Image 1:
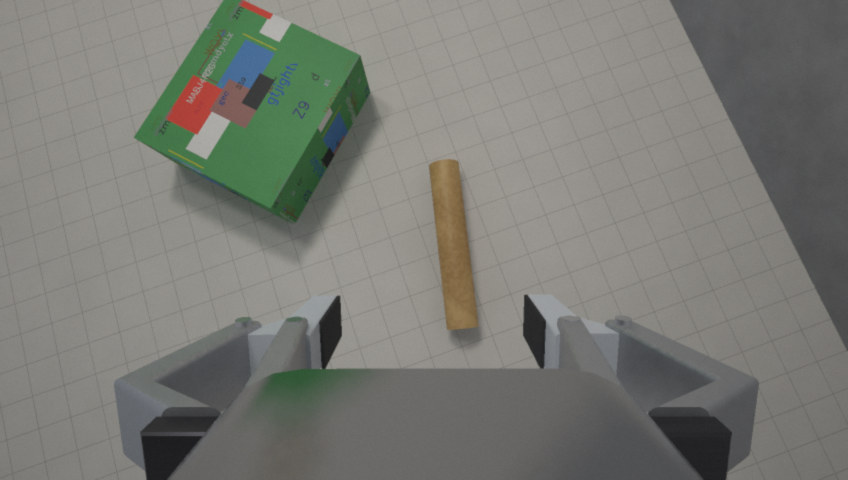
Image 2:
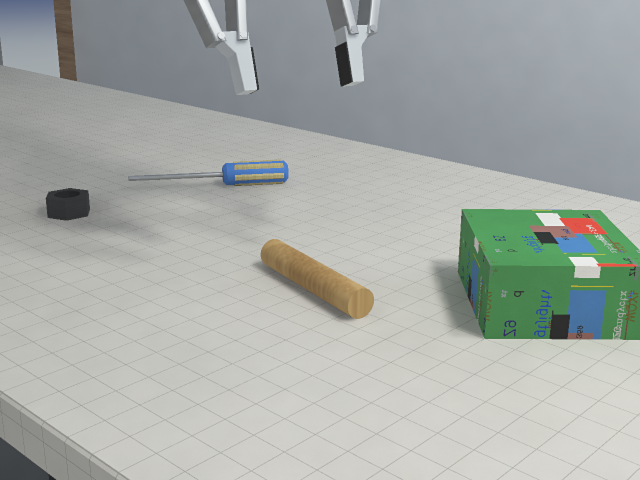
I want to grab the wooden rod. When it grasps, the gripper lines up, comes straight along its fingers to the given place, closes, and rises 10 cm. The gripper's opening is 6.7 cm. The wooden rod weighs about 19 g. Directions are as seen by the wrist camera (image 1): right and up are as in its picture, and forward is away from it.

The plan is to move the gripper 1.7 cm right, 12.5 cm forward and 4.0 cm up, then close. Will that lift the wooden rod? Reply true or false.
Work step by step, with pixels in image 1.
Open fingertips: (402, 221) and (506, 220)
Their height above the table: 0.9 cm
Way in: clear.
The fingers overlap it by 1.4 cm from their tips.
Width at the pads: 1.9 cm
Once gripped, the pads press on it head-on.
Weight: about 19 g
Center of mass: (453, 243)
The pads can hold that.
Answer: true

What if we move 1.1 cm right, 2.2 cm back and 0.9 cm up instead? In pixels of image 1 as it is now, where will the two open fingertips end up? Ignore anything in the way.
(363, 299) and (572, 298)

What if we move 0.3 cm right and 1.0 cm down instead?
(349, 343) and (531, 343)

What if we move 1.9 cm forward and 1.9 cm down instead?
(350, 354) and (512, 354)

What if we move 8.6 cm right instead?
(574, 315) and (758, 315)

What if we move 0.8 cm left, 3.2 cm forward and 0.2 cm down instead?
(337, 307) and (489, 307)

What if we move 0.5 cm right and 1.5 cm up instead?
(355, 276) and (537, 275)

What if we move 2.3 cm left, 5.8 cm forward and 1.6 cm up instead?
(316, 264) and (451, 263)

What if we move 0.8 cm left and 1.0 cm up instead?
(319, 289) and (500, 288)
